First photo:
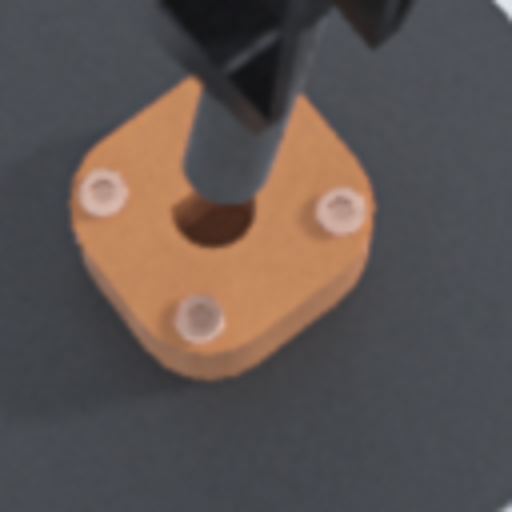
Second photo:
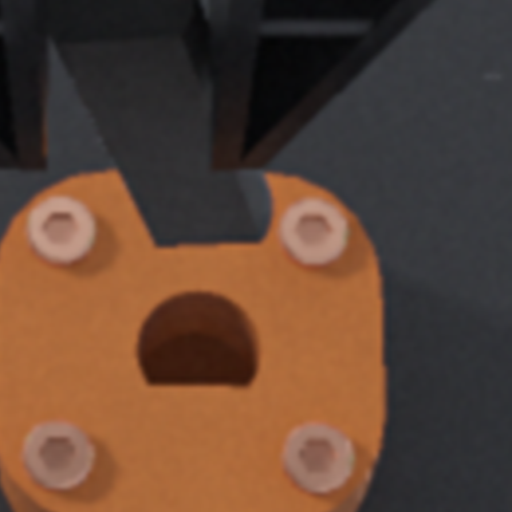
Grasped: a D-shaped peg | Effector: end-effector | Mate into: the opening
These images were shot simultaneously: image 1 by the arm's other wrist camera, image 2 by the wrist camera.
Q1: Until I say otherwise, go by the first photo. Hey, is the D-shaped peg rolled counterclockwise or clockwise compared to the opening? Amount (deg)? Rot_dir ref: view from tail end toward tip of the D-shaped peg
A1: 0°

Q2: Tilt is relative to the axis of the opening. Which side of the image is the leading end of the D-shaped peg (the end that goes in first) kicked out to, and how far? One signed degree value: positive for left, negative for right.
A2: 8°

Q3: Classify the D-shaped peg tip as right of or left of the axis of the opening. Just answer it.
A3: Right

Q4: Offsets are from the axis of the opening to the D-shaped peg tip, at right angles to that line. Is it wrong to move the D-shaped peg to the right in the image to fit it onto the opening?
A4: Yes

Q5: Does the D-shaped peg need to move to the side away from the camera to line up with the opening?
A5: Yes

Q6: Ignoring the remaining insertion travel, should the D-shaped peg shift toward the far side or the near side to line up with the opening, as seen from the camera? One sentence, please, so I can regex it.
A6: It should shift toward the far side.

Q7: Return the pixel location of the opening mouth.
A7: [213, 207]

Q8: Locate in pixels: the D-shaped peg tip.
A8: [226, 162]

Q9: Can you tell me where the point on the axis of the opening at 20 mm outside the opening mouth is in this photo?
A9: [209, 155]

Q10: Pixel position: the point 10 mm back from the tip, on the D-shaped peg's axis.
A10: [238, 124]

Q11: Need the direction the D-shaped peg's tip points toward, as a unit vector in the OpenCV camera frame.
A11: [-0.12, 0.48, 0.87]

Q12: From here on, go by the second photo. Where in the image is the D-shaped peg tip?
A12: [209, 210]

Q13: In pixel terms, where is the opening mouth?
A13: [198, 350]

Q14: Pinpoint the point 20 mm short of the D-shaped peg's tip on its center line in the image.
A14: [168, 116]

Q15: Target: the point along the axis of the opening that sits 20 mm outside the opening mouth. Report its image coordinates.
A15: [205, 277]

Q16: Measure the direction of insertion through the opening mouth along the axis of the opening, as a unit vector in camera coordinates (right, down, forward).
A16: [0.02, 0.40, 0.92]

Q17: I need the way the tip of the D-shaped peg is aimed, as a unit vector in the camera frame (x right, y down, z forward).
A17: [0.19, 0.40, 0.90]

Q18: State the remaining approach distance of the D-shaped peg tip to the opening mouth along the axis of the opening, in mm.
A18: 26.1 mm

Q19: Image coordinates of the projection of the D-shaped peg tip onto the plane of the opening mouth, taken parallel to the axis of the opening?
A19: [200, 310]

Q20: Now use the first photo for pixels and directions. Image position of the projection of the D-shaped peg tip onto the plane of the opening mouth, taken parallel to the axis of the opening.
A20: [229, 229]

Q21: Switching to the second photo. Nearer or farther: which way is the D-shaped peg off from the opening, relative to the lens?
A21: Farther

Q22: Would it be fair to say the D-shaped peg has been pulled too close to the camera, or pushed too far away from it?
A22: pushed

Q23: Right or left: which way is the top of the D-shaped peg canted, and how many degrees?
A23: Left, 10 degrees

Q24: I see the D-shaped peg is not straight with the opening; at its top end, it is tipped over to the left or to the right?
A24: It is tipped to the left.
